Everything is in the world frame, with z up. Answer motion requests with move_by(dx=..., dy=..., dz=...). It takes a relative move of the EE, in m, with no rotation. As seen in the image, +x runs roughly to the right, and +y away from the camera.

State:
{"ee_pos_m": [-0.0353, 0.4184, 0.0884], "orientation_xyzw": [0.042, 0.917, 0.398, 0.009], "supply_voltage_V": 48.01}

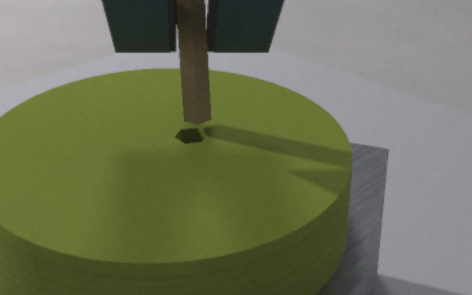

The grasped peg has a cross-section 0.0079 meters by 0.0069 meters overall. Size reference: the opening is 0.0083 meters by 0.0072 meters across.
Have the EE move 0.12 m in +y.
move_by(dx=0.0000, dy=0.1200, dz=0.0000)
